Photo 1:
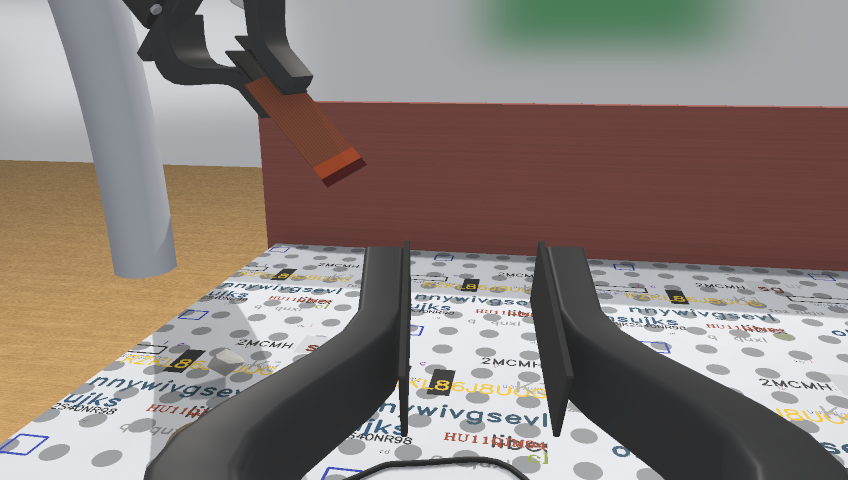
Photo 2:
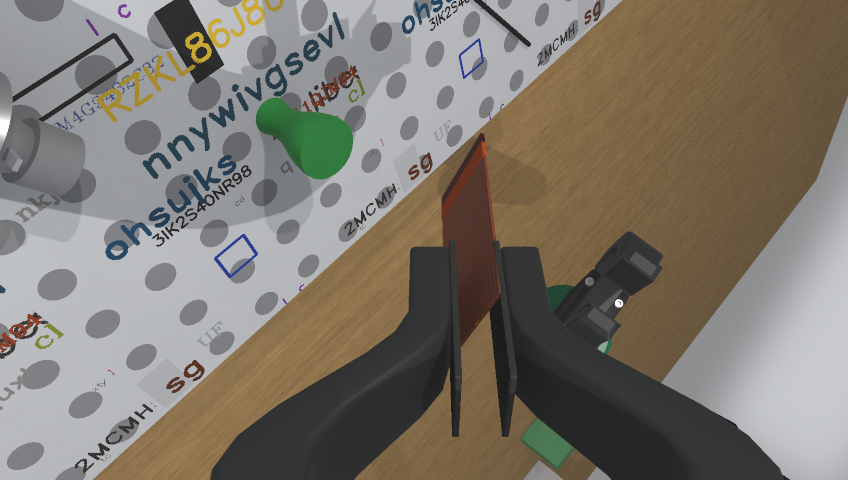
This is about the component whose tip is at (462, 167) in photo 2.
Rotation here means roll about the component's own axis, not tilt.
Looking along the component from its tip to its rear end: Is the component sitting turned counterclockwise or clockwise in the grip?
Counterclockwise
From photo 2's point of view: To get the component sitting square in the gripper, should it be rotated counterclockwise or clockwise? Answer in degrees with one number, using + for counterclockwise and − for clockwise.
+25.5
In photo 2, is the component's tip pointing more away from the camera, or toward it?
Away
